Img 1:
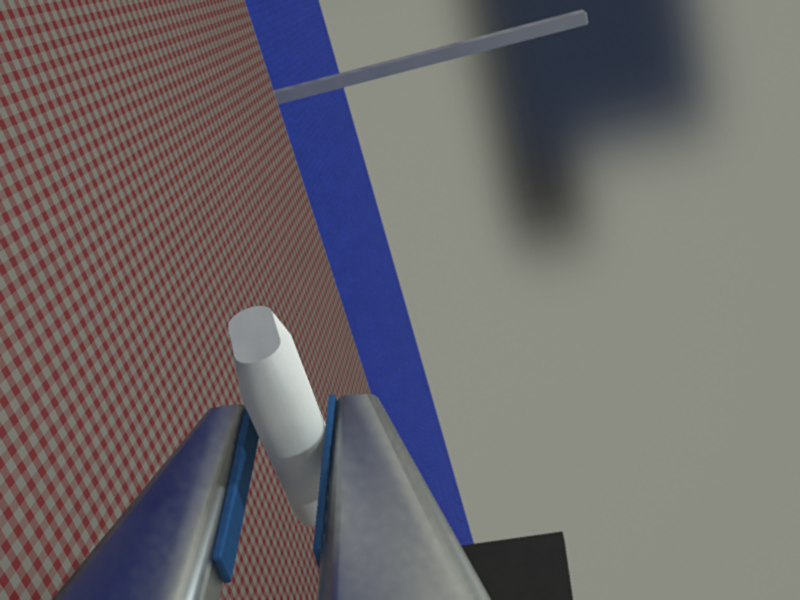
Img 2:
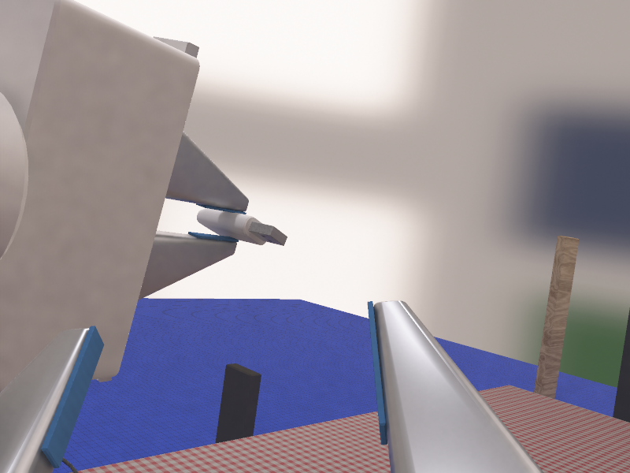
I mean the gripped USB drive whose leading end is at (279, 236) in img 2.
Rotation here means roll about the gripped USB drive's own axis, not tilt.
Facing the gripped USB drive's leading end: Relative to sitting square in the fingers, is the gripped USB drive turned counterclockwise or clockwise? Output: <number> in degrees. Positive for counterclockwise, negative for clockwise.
-17.6
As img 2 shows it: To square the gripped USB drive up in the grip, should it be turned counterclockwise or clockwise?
counterclockwise
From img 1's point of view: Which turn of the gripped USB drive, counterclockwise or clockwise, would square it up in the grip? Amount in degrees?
clockwise, 17.6 deg
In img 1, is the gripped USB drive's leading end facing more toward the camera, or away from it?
away
